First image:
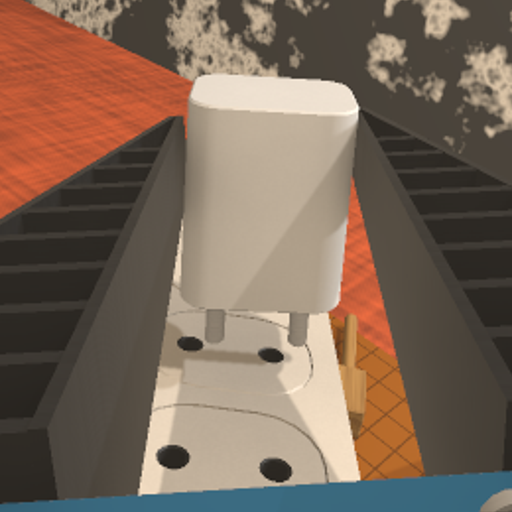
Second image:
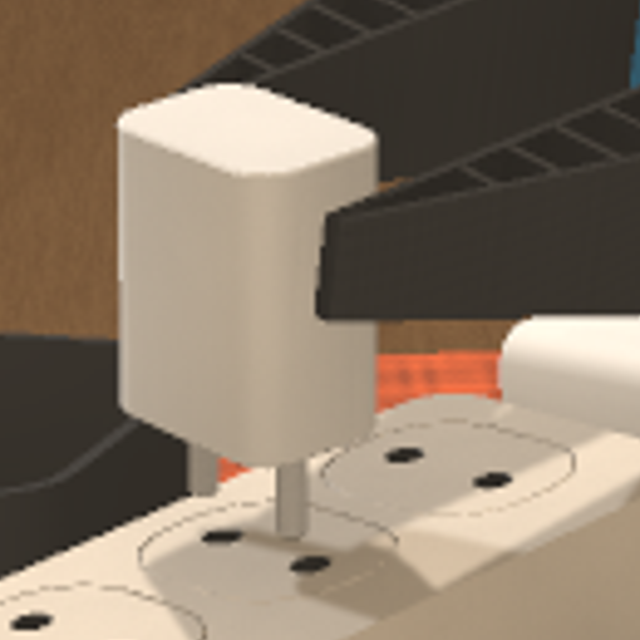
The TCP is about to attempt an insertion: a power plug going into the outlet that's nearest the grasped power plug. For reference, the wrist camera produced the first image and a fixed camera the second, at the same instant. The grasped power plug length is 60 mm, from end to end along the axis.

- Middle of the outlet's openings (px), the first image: [230, 349]
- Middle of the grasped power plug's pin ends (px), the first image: [255, 341]
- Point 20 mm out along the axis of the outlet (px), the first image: [245, 270]
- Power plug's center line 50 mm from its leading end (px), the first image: [270, 135]
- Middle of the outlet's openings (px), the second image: [266, 550]
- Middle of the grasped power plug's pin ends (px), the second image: [248, 513]
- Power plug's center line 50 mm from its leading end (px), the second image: [246, 192]
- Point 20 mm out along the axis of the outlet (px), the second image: [249, 422]
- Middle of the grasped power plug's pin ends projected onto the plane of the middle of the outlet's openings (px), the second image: [251, 538]
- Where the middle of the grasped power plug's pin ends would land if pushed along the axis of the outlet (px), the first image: [252, 356]
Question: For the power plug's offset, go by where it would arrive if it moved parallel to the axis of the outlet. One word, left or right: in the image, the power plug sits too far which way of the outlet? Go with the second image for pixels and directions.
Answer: left
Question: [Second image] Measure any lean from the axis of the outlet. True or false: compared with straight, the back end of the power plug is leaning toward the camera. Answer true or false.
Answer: true
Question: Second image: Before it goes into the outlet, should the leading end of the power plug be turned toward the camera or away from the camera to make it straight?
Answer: toward
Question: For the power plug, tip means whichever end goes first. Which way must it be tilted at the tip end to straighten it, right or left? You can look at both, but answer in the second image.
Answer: right
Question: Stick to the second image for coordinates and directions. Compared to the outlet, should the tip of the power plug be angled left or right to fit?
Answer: Right.
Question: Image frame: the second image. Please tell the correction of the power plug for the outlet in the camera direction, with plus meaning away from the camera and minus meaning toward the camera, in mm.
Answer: -5.0 mm
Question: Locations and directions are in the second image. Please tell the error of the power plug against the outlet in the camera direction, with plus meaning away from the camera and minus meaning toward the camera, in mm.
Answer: +5.0 mm
